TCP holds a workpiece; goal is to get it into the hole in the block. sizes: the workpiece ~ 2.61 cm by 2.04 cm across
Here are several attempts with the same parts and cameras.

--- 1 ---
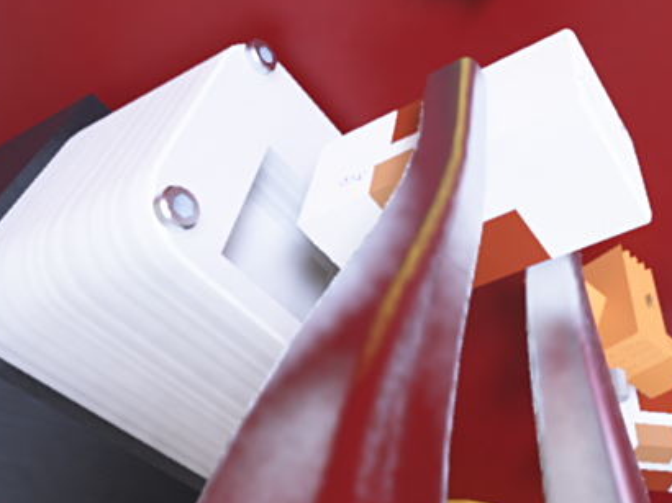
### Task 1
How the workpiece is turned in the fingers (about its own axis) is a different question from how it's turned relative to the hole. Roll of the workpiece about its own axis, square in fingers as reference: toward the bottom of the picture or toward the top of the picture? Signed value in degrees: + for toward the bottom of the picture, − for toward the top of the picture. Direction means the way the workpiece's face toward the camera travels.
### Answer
-0.5
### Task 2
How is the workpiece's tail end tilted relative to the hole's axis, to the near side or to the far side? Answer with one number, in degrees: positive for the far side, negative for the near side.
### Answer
+0.1
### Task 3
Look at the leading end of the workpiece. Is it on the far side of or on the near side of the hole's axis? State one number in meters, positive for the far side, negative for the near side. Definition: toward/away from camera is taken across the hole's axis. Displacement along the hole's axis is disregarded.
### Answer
+0.0028

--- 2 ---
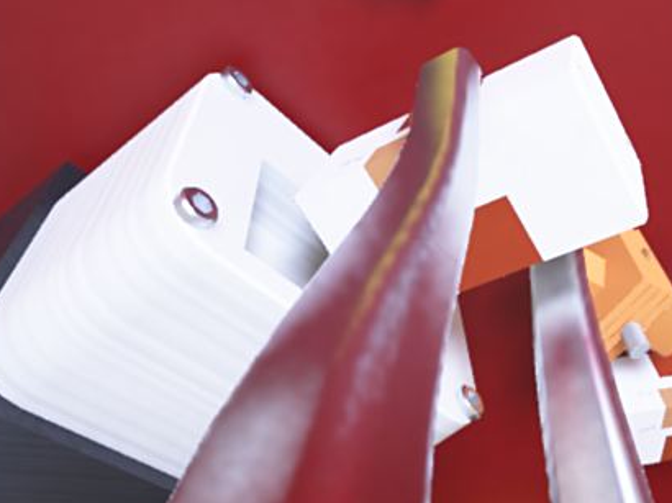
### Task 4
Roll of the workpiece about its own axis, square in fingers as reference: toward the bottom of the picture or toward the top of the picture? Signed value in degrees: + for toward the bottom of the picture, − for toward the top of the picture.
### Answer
-16.7
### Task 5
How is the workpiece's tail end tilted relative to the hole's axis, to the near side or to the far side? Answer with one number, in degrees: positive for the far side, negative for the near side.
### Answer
-7.6
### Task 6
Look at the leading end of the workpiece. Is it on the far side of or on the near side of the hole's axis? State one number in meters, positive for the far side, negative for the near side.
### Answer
-0.0012

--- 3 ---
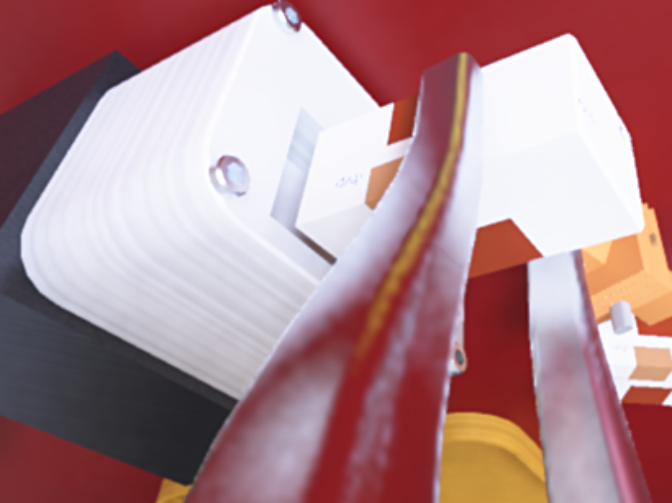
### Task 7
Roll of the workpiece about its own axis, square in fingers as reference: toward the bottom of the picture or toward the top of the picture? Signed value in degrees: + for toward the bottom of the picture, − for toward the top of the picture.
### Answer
+8.3
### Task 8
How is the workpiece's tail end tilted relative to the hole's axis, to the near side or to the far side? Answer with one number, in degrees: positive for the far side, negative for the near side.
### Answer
-2.3
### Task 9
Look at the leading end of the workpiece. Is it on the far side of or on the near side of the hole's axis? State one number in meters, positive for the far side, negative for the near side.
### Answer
-0.0044

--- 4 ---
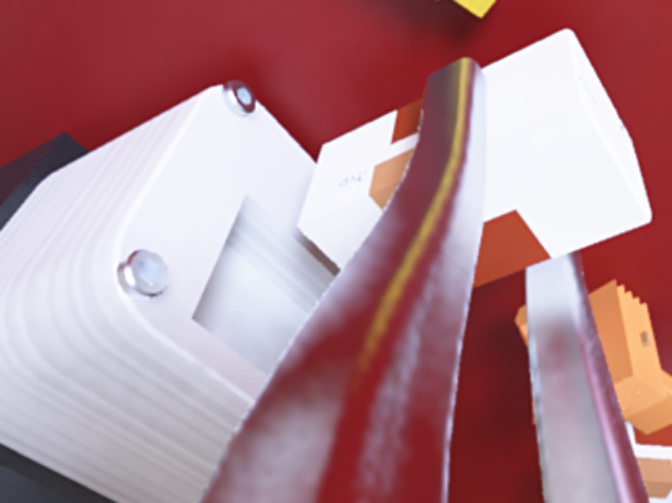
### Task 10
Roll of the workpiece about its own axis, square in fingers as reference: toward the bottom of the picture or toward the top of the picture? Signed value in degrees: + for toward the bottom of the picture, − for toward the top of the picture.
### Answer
0.0
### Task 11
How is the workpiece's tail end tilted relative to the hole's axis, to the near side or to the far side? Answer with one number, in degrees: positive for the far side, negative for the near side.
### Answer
0.0
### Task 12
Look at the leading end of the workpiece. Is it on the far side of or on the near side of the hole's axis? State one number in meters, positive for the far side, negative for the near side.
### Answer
+0.0086

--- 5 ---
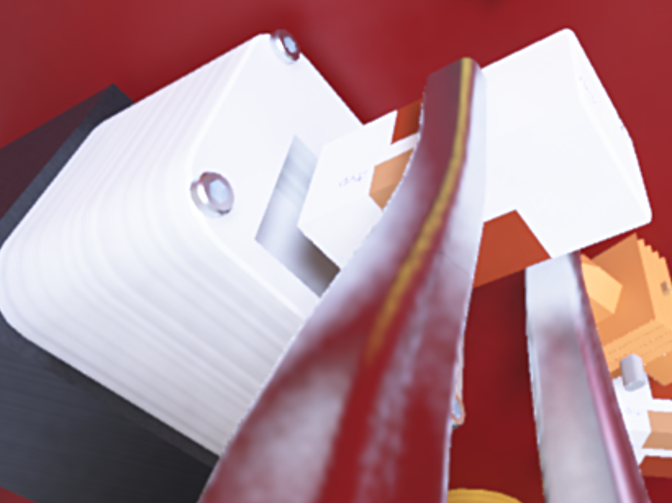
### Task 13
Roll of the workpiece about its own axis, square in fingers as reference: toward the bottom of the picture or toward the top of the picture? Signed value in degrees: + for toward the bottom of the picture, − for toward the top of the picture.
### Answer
0.0
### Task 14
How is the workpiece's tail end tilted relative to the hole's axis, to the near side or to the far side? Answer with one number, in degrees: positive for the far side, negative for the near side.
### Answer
0.0
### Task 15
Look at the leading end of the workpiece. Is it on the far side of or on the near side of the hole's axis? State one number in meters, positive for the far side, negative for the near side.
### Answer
0.0000

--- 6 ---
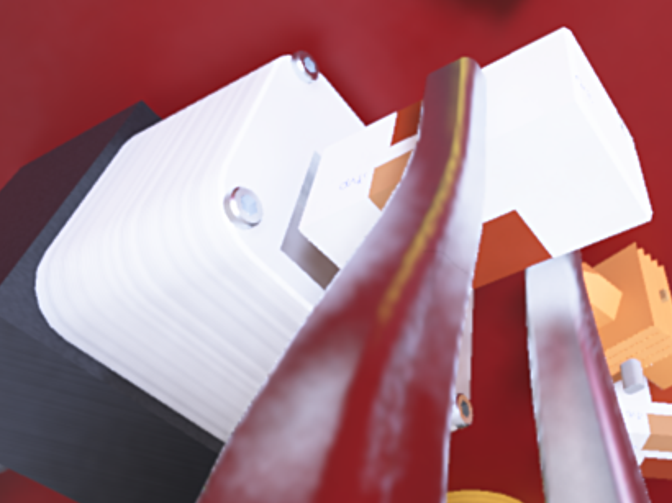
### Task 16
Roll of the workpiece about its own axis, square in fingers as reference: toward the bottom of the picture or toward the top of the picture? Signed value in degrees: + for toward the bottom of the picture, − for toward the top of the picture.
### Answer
0.0
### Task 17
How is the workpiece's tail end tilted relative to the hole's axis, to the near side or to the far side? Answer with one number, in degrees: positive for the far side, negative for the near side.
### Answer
-1.1
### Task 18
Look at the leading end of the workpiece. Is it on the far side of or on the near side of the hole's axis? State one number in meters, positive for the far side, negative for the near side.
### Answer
-0.0072

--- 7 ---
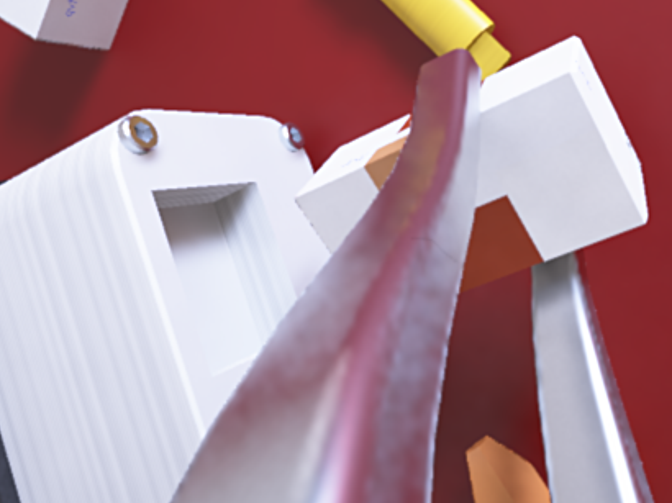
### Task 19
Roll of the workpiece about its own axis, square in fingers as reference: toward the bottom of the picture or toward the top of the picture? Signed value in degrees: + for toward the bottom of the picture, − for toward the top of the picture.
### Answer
-17.2
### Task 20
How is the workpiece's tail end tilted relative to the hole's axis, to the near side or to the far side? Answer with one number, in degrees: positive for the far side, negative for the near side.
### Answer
0.0
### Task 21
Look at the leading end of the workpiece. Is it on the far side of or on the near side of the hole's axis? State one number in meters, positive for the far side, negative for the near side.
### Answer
+0.0035

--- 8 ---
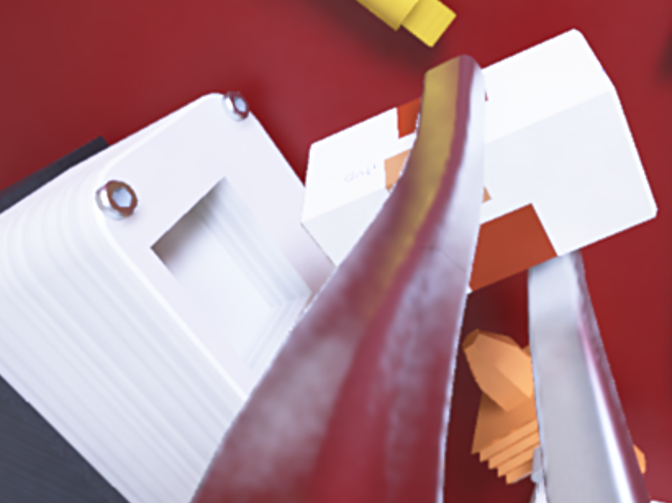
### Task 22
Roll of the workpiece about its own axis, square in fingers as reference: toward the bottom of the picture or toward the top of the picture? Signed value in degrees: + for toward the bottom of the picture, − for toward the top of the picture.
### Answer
+0.6
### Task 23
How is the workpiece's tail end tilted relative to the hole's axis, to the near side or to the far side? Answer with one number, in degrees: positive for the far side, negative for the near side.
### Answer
+11.6
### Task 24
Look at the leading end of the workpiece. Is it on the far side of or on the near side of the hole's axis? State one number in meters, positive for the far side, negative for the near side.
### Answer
-0.0109
